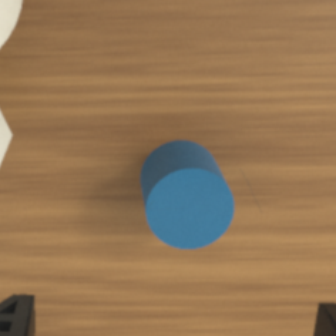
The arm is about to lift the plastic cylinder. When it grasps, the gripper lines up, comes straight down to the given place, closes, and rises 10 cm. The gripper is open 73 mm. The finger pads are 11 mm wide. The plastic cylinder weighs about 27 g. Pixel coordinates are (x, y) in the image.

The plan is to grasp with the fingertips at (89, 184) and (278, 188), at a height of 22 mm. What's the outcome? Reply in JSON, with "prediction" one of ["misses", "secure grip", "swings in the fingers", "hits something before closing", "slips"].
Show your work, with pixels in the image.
Way in: clear.
The fingers overlap it by 13 mm from their tips.
Width at the pads: 32 mm
Once gripped, the pads press on it head-on.
Weight: about 27 g
Center of mass: (184, 192), 4 mm horizontally from the middle of where it's gripped
The pads can hold that.
Answer: {"prediction": "secure grip"}
